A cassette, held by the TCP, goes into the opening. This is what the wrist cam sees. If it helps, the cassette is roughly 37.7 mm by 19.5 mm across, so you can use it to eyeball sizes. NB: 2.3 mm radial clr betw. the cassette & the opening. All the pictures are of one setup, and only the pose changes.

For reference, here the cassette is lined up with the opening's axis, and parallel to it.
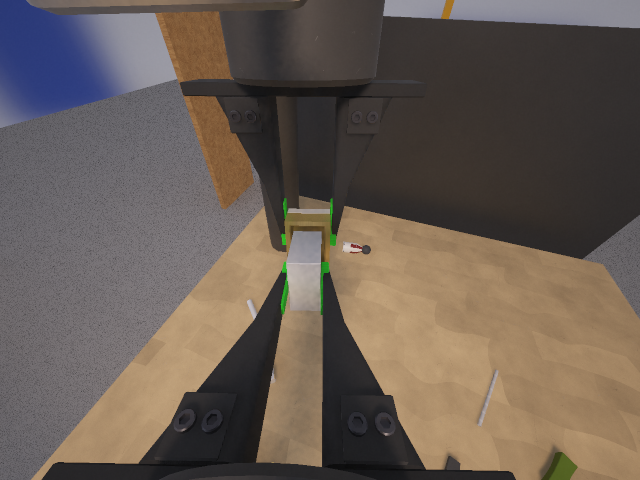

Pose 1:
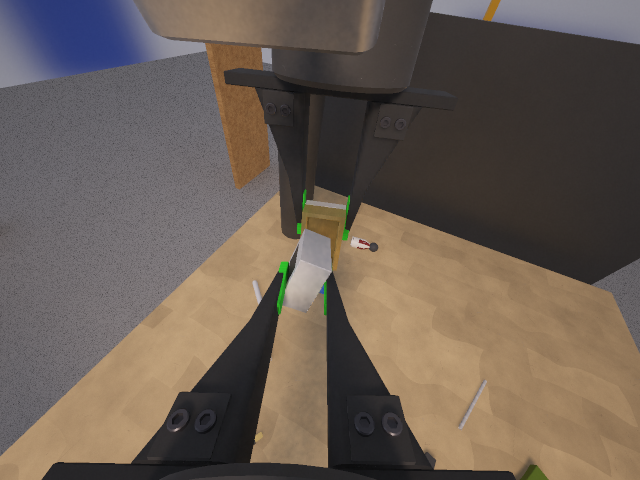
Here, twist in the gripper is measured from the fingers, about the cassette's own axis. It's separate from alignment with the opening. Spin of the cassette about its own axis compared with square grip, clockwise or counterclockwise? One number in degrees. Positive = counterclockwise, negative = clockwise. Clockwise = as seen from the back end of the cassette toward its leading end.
-24

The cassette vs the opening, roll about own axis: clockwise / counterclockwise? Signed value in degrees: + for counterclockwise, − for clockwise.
-19

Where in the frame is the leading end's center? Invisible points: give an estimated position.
(307, 253)

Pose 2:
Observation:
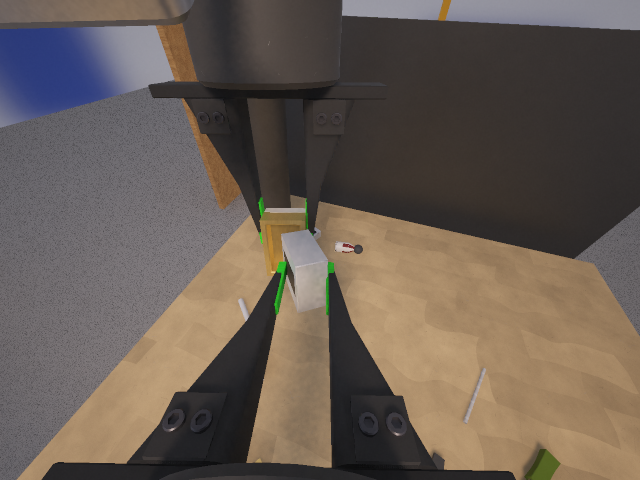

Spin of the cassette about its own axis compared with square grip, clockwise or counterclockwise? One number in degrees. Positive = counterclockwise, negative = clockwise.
0

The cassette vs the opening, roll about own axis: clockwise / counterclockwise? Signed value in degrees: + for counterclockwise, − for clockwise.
0

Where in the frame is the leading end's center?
(296, 253)

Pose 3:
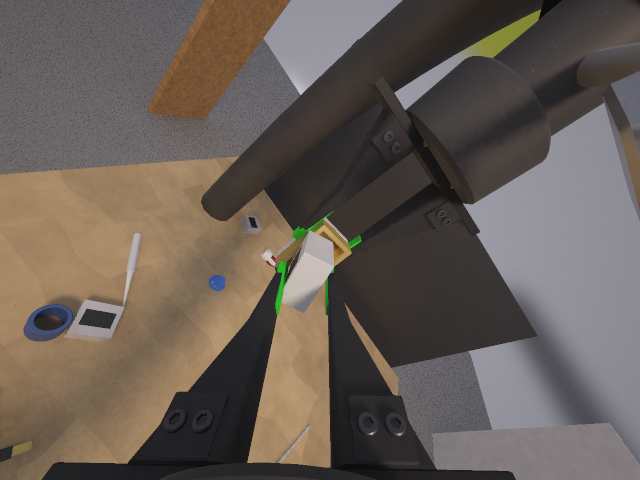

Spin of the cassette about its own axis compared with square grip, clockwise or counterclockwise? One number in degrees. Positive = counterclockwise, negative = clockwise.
-28

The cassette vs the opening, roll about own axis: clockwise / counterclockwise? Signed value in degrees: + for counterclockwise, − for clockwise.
20

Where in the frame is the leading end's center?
(309, 256)

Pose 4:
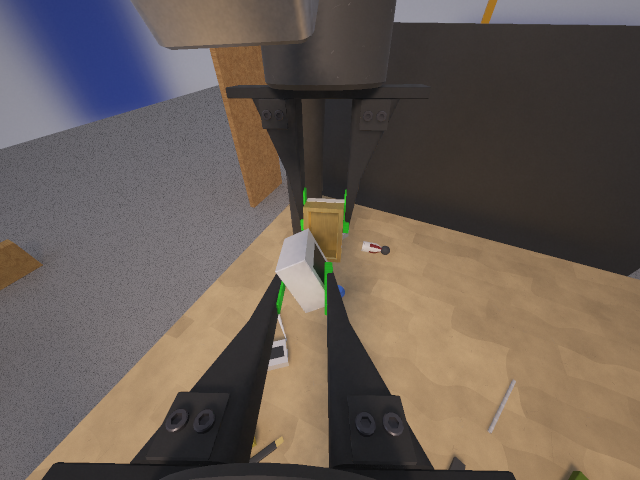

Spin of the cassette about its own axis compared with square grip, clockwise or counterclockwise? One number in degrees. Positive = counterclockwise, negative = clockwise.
27

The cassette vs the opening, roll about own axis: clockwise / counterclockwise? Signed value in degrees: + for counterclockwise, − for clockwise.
27

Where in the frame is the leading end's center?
(308, 253)

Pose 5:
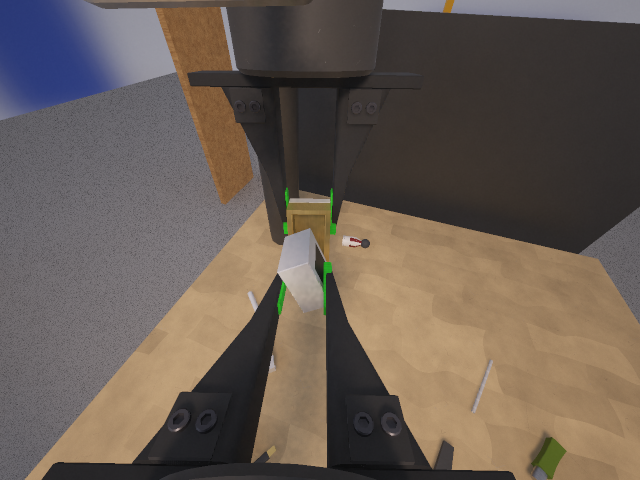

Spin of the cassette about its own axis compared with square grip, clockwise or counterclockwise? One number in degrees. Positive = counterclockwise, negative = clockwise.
22

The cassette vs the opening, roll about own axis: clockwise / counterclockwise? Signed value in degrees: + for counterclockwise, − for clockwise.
22

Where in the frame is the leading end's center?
(308, 252)

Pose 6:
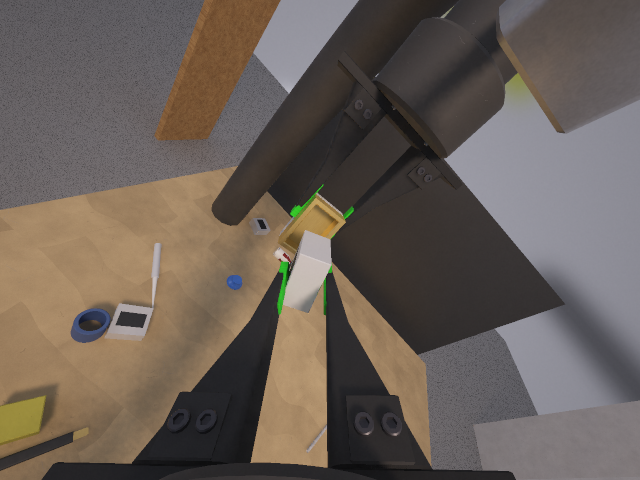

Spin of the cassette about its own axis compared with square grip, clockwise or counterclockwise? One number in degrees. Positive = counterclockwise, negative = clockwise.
-21

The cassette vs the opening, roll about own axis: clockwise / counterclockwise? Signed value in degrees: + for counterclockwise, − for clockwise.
18

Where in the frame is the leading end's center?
(308, 256)

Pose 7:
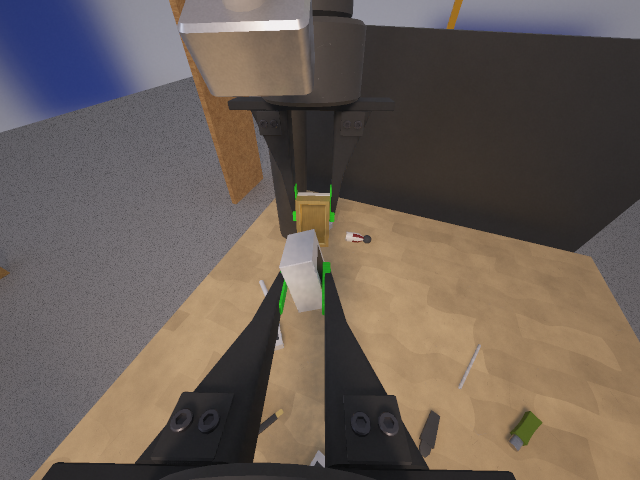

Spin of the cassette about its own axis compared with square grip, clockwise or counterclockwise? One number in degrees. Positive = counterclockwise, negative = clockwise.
15

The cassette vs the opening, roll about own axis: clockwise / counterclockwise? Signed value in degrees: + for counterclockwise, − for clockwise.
15

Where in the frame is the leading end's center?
(308, 253)
